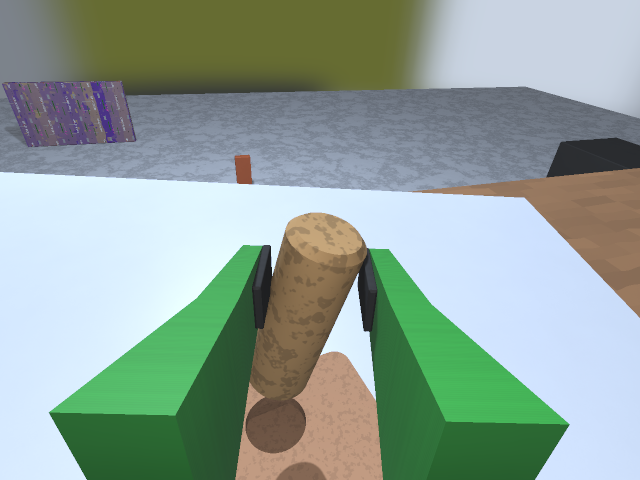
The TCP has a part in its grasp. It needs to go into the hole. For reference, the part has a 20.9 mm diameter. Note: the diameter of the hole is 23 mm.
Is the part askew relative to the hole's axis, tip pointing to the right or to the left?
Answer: left
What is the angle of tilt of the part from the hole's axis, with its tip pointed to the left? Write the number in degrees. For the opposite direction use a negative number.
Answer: 14
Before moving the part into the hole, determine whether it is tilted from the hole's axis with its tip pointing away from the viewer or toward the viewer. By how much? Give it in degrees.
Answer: 4° away
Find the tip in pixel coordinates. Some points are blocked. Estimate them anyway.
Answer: (277, 373)
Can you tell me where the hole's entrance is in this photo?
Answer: (275, 421)
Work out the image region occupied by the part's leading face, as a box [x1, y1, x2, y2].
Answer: [252, 352, 301, 397]
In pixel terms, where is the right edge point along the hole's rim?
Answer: (305, 418)
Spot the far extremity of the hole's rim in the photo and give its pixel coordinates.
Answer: (274, 394)
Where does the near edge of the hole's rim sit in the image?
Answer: (277, 453)
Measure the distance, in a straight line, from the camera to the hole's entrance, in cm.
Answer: 15.5 cm
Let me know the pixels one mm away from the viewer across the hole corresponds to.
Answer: 2.5
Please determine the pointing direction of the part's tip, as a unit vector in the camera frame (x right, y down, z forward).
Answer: [-0.28, 0.78, 0.56]
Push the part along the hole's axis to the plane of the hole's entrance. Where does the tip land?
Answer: (279, 422)
